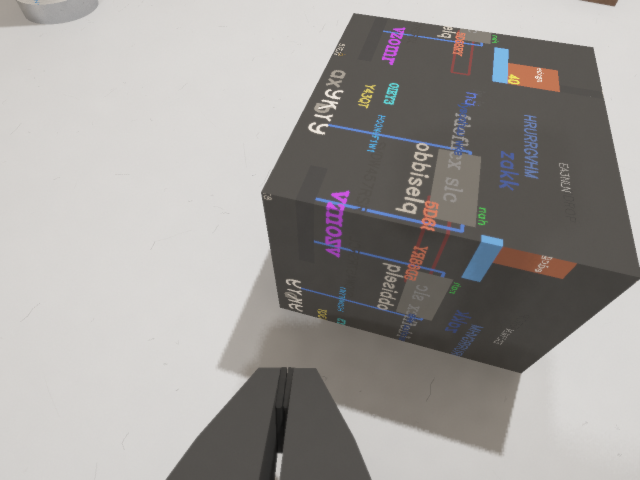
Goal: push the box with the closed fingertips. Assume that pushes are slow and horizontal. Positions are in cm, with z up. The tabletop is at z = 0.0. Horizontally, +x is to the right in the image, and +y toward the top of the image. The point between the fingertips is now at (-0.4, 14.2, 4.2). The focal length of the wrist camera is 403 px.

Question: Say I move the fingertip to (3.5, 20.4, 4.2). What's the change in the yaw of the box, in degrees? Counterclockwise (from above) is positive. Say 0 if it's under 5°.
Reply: 0
